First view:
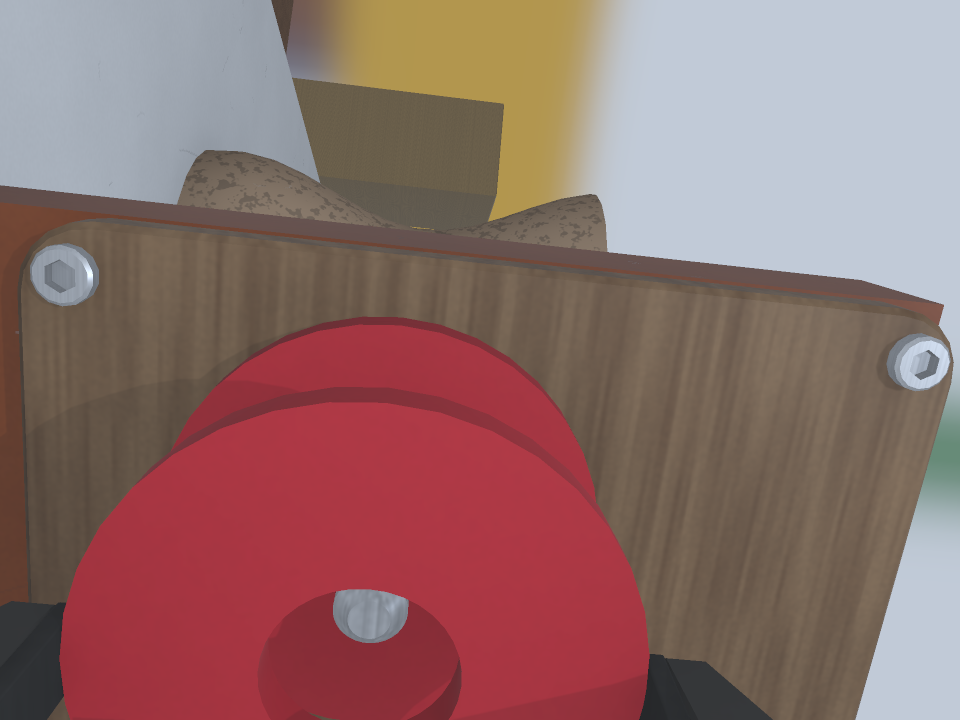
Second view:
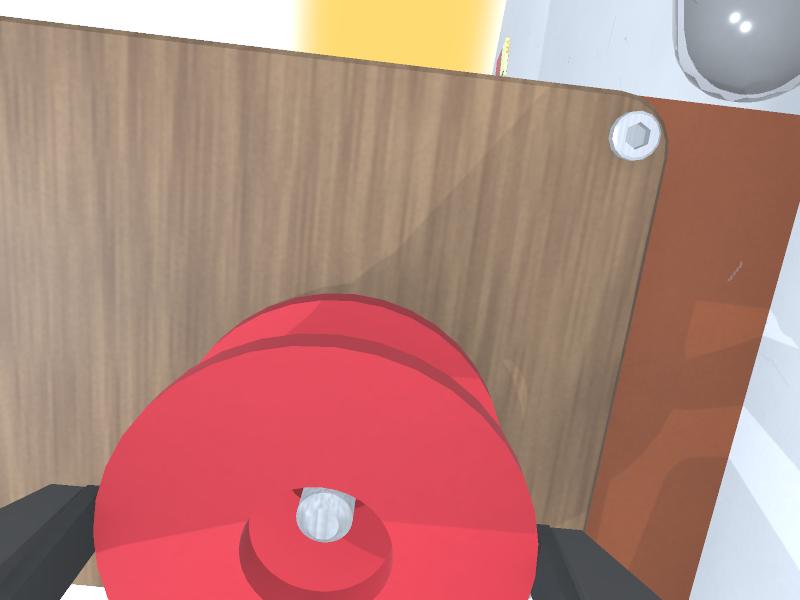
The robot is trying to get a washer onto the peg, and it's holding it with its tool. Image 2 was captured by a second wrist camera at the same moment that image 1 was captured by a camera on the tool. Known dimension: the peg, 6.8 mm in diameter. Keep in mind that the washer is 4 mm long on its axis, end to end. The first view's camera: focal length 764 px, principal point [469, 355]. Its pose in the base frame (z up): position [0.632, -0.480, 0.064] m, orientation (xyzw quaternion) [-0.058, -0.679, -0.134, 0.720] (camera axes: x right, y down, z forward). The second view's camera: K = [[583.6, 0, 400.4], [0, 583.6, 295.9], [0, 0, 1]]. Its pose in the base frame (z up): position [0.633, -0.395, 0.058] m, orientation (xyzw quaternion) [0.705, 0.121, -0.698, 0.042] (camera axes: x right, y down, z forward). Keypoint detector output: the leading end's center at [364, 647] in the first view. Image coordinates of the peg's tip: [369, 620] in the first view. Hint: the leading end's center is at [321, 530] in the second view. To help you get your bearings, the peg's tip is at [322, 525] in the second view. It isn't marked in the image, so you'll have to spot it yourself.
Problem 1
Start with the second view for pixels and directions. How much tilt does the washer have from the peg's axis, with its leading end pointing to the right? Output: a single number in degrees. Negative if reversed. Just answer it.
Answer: 0

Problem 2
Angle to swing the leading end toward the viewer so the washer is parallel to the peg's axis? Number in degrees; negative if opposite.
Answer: 0

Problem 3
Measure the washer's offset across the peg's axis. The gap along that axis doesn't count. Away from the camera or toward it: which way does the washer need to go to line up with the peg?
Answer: away

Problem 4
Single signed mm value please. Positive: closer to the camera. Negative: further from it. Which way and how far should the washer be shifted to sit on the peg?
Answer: -1.1
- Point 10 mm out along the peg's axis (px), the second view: [309, 587]
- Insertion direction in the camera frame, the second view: [0.00, -0.25, 0.97]
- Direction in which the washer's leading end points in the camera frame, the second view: [0.00, -0.25, 0.97]
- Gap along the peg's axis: 2.4 mm
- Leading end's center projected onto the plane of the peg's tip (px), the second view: [324, 517]
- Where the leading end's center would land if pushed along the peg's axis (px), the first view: [367, 630]
